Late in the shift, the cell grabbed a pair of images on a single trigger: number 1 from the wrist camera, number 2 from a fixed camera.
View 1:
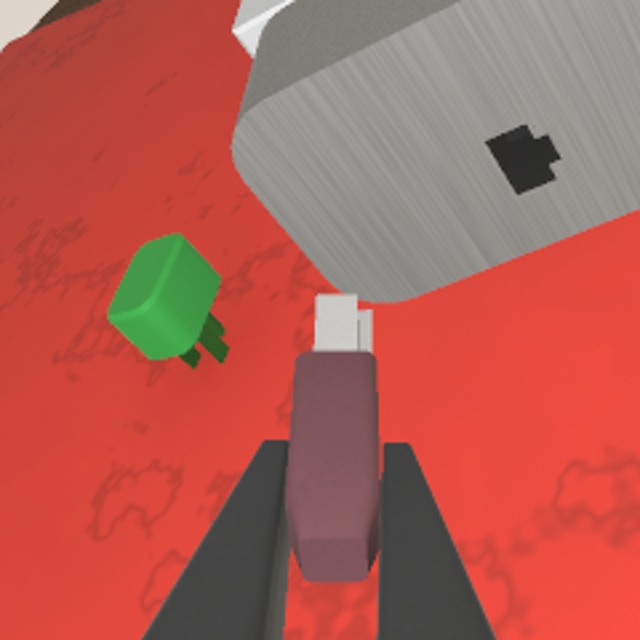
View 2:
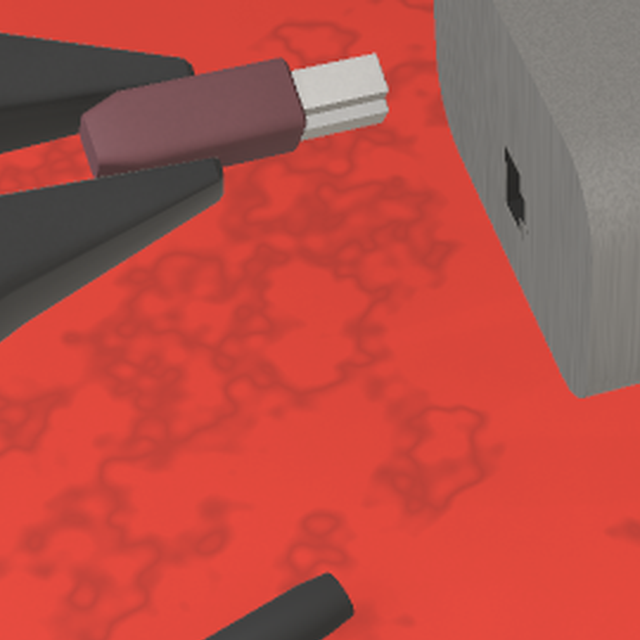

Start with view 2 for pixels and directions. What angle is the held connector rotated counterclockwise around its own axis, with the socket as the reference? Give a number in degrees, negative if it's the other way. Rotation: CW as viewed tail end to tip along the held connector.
-30
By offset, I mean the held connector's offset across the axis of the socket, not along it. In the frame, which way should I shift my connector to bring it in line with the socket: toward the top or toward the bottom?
bottom
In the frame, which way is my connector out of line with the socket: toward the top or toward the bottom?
top
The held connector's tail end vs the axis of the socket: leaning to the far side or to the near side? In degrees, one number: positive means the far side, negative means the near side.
-8
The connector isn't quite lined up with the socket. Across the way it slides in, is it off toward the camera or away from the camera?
away
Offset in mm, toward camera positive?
-32 mm
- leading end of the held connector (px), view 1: (338, 321)
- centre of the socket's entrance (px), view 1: (521, 160)
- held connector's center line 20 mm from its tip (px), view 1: (336, 405)
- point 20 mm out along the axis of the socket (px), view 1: (535, 244)
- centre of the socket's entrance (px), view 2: (513, 188)
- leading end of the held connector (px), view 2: (376, 85)
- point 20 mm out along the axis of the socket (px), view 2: (387, 217)
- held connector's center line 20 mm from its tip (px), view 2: (261, 110)
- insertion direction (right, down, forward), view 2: [0.94, -0.27, 0.23]
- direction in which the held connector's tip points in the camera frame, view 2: [0.89, -0.30, 0.35]
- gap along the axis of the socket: 11 mm
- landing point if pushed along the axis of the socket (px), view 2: (442, 71)
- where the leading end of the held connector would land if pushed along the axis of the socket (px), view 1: (342, 274)
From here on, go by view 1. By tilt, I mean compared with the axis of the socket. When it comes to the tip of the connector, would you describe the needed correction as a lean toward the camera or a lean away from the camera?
Toward
